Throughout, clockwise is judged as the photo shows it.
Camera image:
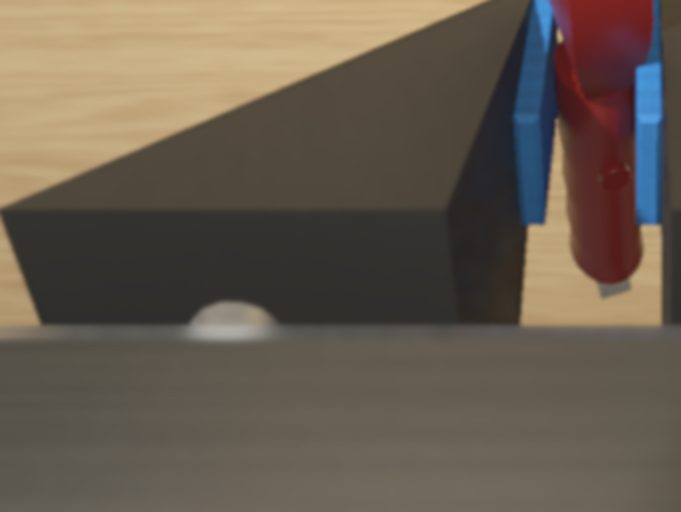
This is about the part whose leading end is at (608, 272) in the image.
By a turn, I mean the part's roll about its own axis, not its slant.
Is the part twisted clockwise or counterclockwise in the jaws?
counterclockwise
